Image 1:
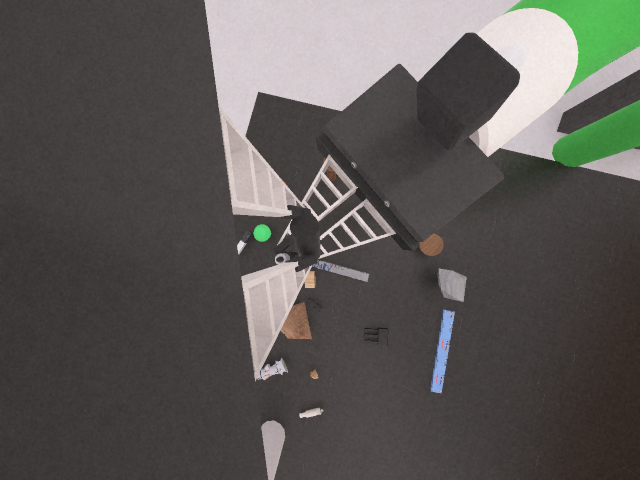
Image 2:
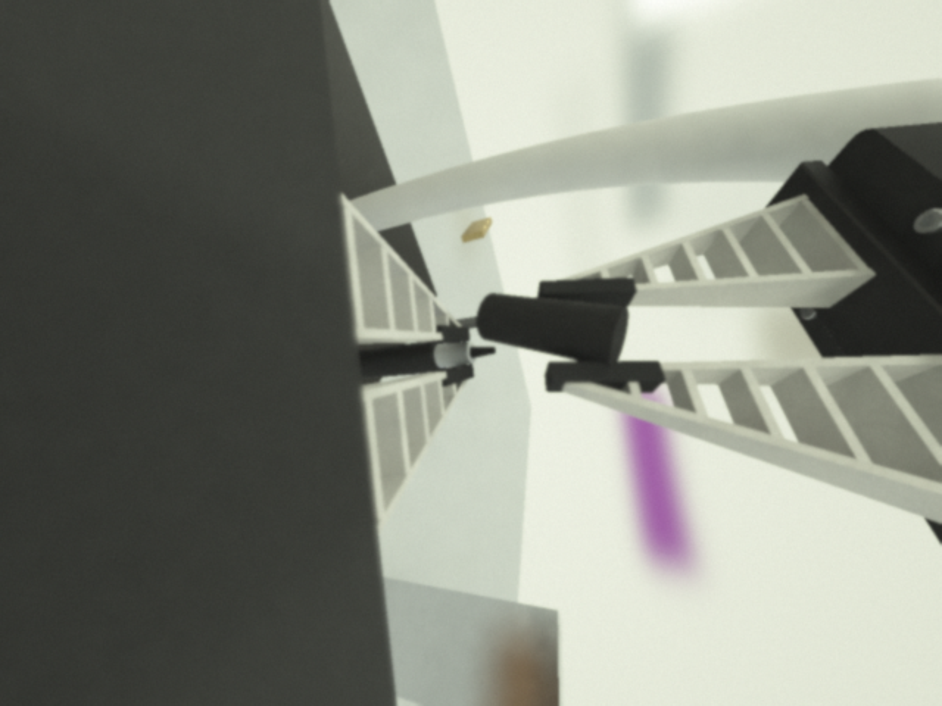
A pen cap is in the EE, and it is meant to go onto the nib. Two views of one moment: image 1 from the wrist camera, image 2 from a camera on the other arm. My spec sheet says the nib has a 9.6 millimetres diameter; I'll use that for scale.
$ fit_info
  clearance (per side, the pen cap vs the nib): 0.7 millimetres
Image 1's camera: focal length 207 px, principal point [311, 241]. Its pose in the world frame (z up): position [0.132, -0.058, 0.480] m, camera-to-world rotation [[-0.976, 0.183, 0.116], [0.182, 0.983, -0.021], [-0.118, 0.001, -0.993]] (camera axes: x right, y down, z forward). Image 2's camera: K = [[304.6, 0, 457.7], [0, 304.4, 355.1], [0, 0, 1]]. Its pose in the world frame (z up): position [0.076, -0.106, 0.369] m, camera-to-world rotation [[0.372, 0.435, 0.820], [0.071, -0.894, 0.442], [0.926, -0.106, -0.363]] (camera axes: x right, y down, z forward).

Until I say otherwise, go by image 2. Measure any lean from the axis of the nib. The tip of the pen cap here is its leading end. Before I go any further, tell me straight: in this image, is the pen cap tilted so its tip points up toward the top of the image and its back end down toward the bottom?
Yes
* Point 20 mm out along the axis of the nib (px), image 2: [549, 344]

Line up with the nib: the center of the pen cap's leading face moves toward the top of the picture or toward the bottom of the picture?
Down

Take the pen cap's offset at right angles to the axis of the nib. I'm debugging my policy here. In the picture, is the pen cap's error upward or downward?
Upward
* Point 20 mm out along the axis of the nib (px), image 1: [271, 260]

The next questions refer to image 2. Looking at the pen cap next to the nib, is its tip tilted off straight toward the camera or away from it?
Its tip is tilted off away from the camera.

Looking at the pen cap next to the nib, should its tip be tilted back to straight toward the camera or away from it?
Its tip should be tilted back toward the camera.
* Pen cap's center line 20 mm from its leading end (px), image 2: [552, 327]
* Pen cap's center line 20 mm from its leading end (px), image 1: [307, 239]
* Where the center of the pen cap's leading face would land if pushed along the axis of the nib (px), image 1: [310, 252]
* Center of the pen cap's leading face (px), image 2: [489, 316]
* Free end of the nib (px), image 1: [278, 259]
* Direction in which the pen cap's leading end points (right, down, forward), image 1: [0.07, 0.42, 0.91]
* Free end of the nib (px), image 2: [494, 350]
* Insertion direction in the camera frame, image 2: [-0.89, 0.09, 0.45]
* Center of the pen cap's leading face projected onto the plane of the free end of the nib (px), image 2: [468, 320]

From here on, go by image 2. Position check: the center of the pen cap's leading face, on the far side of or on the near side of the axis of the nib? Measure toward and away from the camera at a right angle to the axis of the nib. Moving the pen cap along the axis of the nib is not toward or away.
Near side

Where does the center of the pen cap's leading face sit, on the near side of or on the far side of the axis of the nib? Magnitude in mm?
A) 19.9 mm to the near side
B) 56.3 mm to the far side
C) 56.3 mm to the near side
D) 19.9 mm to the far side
A
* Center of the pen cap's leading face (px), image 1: [309, 252]
